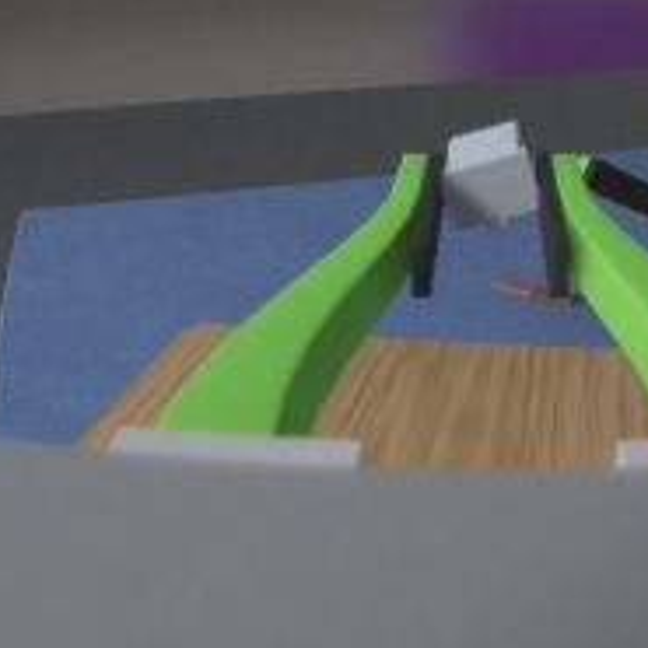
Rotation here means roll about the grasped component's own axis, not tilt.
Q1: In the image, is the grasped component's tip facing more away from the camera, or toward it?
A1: Away

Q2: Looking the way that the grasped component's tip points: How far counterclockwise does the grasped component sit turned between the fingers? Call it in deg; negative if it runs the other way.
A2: 17

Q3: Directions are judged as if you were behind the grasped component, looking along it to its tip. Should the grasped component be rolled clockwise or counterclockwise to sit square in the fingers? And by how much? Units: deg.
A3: 17° clockwise

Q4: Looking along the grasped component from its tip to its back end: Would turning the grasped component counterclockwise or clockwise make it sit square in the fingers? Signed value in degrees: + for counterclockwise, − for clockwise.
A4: 17

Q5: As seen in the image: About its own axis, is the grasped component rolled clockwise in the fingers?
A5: No
